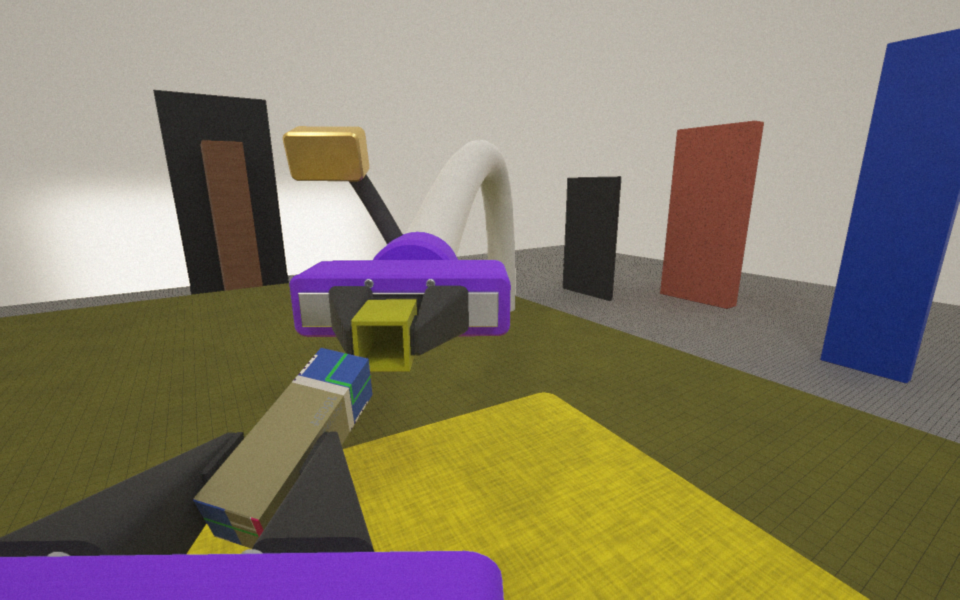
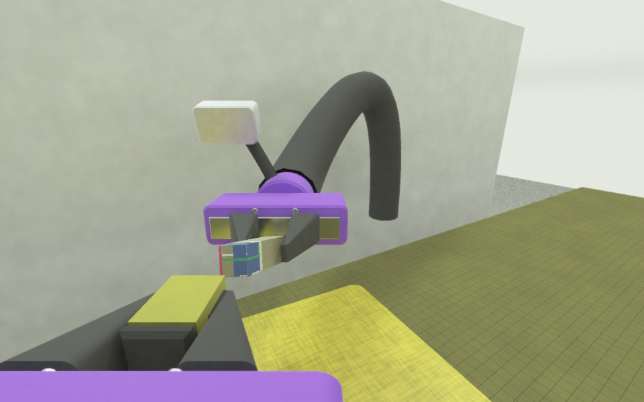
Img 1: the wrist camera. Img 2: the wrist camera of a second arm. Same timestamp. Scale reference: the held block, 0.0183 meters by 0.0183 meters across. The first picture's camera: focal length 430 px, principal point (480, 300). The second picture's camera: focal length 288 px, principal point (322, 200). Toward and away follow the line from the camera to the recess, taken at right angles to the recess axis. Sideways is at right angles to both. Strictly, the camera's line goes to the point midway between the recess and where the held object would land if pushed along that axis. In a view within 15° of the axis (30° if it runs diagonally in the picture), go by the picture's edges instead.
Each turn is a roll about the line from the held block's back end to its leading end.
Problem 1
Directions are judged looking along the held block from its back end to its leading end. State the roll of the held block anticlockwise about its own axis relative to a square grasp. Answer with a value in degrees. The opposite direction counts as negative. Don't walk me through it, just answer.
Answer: -3.6
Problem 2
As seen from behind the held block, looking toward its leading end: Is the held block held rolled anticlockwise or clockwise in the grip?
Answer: Clockwise
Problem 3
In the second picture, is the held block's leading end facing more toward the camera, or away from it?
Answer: Toward
